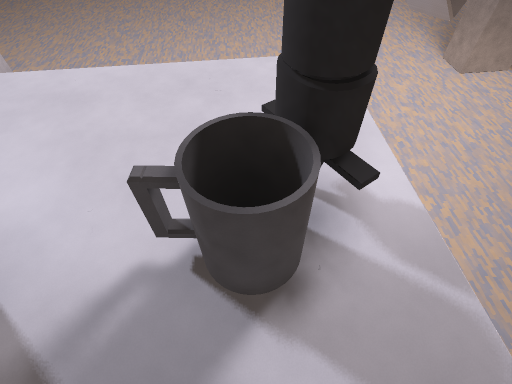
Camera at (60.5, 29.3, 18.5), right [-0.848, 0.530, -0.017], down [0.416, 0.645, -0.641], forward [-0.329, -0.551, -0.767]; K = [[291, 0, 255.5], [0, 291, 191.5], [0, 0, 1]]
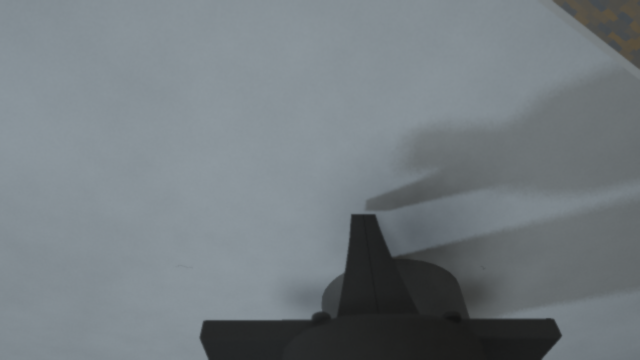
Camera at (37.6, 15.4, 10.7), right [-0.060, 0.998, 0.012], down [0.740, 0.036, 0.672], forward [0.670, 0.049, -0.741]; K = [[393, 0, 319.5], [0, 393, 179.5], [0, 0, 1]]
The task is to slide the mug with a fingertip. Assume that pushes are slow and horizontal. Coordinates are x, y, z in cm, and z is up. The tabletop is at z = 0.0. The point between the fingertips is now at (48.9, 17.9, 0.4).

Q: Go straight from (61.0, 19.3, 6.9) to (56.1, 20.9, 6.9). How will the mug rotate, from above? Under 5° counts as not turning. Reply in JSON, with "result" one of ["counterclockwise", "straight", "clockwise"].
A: {"result": "counterclockwise"}
